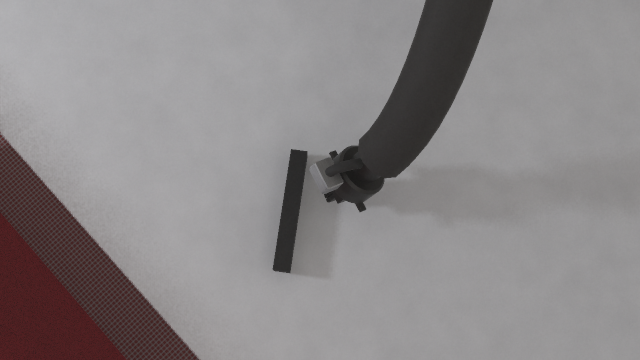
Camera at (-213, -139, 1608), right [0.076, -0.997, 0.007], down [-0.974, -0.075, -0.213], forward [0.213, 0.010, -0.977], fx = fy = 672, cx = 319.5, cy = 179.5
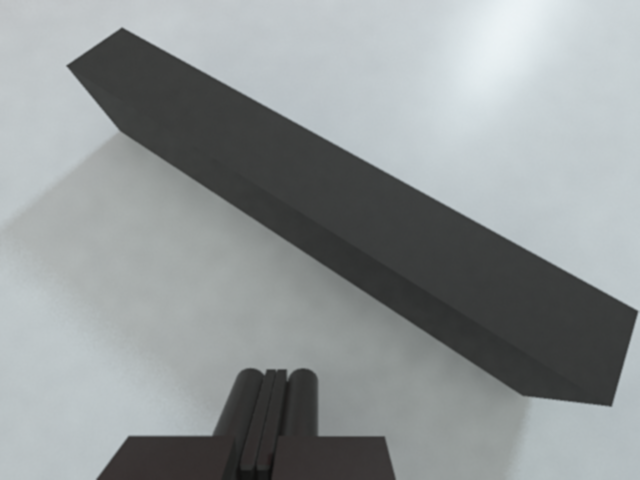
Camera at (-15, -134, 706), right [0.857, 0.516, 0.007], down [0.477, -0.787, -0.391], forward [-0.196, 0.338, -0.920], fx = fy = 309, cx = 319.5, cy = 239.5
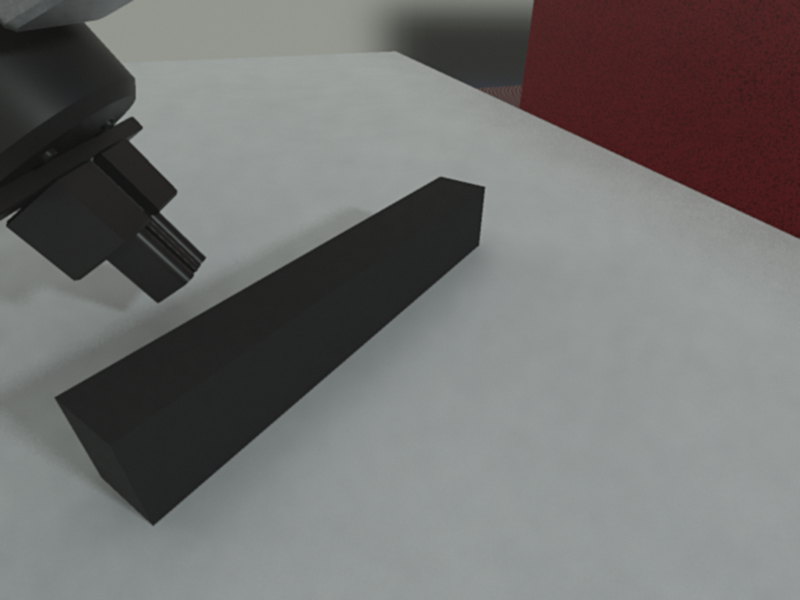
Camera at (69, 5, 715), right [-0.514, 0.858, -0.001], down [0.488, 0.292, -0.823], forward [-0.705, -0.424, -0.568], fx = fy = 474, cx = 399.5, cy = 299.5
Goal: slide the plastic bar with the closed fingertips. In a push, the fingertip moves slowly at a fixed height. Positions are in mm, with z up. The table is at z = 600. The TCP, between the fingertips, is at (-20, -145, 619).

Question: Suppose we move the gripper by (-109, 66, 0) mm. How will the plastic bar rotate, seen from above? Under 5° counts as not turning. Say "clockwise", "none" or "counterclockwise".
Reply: clockwise

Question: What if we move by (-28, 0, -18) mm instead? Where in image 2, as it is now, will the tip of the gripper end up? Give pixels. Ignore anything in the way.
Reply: (211, 346)
